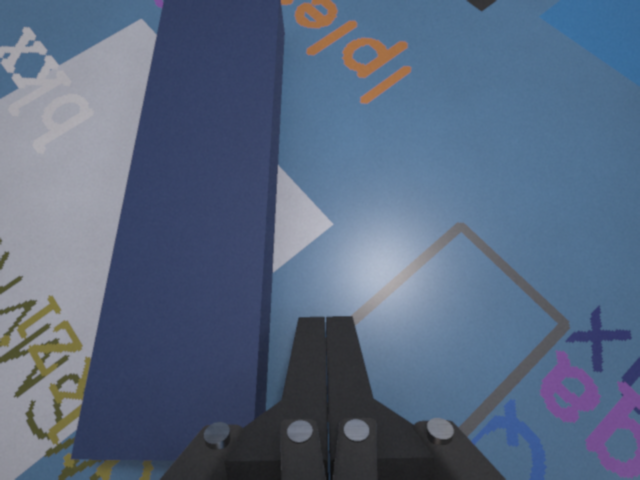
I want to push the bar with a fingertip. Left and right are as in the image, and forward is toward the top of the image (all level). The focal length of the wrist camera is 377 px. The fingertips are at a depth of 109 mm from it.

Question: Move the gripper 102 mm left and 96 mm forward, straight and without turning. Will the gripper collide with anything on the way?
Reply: Yes.
